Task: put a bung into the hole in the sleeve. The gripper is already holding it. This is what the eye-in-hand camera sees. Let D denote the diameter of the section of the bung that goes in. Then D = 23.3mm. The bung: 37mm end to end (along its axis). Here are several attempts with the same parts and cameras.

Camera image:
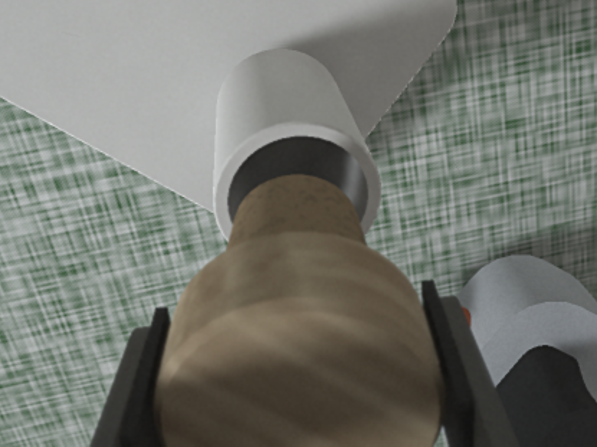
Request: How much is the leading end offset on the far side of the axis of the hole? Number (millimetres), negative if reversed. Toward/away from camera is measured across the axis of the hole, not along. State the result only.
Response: +2.3
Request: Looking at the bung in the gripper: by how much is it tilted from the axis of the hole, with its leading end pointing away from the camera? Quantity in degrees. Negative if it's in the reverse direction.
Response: -1
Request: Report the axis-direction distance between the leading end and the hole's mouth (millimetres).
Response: 5.1

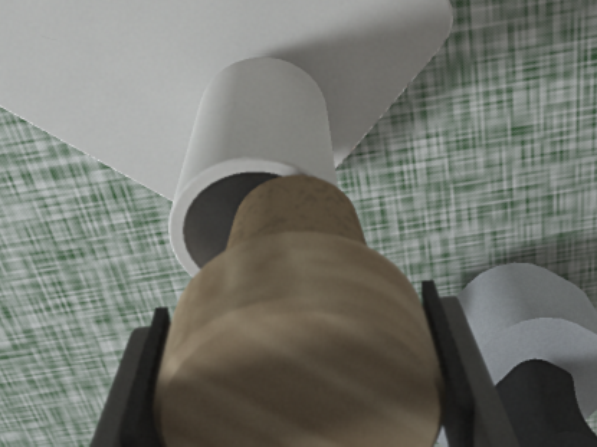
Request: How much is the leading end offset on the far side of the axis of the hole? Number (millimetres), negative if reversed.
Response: -1.4
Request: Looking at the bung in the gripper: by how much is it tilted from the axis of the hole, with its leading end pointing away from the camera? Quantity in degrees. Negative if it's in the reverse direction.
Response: +3
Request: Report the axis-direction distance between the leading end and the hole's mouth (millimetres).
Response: 0.6

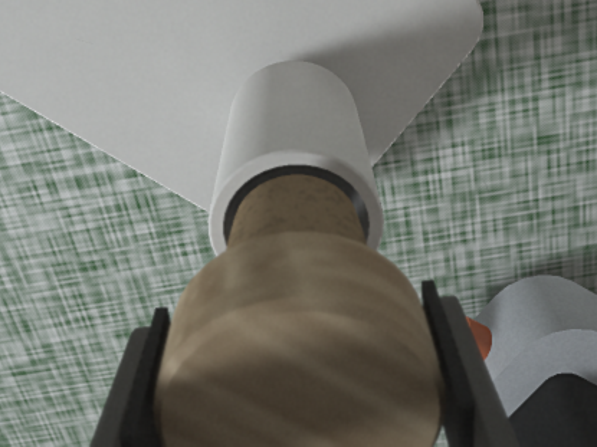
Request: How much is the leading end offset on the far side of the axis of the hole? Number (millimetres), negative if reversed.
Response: 0.0
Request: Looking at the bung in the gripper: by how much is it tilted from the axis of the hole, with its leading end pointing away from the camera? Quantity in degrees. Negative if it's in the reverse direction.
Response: 0
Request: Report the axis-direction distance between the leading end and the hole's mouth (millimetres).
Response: 0.2

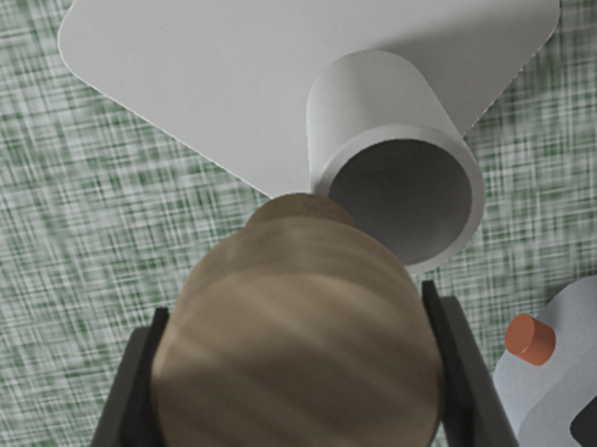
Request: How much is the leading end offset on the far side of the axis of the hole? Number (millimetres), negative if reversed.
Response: +4.8
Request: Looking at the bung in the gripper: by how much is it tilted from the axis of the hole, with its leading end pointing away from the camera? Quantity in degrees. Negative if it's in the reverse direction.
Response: +8
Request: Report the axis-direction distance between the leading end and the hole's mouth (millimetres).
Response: 1.6

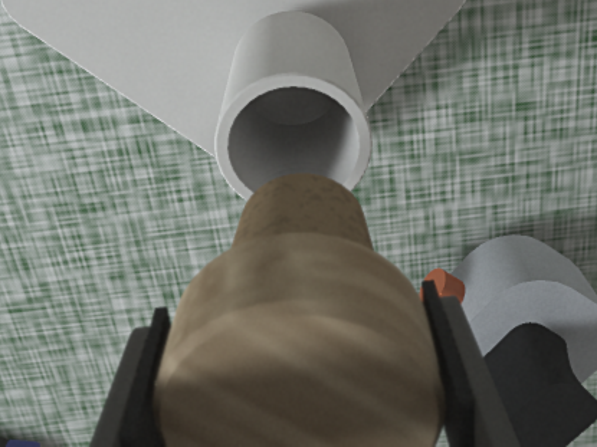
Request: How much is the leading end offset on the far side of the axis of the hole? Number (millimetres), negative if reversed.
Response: +6.8
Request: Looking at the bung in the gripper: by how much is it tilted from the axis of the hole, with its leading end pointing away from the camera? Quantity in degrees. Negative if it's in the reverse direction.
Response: -1
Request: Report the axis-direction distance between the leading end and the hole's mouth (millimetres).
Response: 15.8

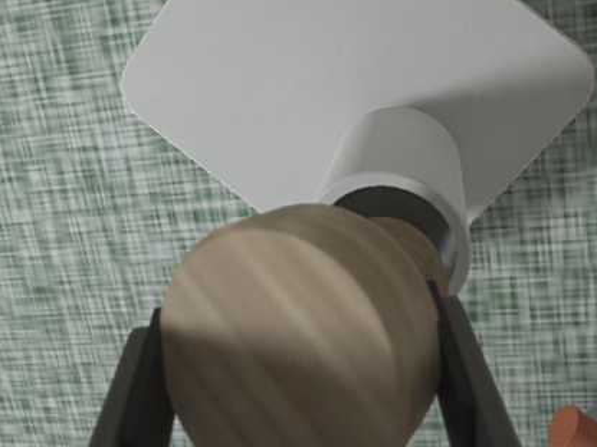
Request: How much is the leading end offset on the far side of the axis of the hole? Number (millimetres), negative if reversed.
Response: +2.4
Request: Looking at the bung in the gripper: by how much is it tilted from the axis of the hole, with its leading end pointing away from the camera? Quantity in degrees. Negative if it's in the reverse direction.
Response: +11
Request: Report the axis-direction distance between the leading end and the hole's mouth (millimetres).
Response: 4.7

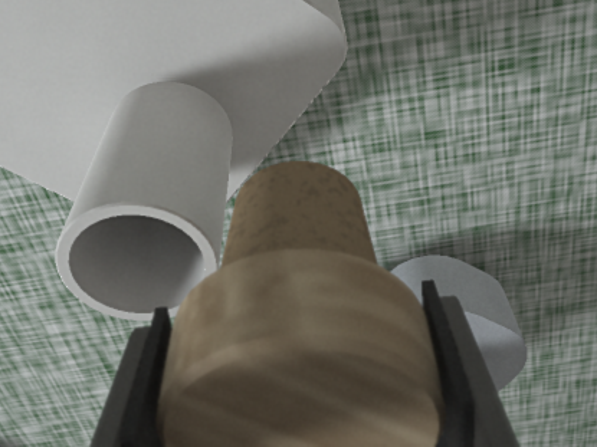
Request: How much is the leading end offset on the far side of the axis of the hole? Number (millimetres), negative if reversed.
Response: -20.8
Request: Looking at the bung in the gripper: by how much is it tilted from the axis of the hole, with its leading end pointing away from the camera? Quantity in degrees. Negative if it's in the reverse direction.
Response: -2
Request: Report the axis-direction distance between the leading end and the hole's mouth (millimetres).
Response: 5.5

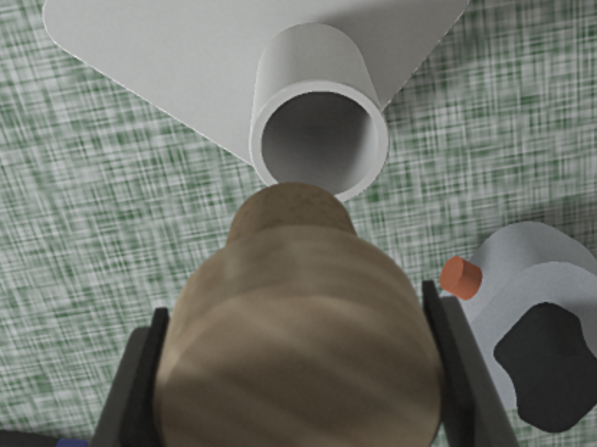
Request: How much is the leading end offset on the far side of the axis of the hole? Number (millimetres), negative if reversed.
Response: +2.9
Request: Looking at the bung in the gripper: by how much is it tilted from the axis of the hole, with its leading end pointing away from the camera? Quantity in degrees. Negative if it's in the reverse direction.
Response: +3
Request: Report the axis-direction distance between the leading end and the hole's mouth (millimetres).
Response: 28.1
